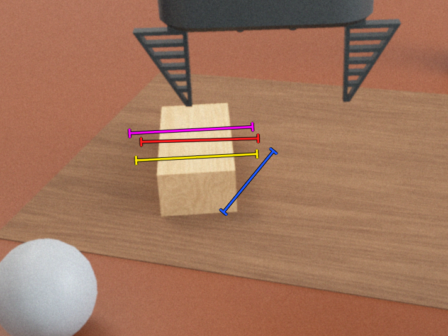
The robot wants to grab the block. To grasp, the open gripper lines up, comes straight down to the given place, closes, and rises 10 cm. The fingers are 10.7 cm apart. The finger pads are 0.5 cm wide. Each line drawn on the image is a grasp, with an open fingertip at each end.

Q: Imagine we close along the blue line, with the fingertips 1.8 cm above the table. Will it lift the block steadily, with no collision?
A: No.
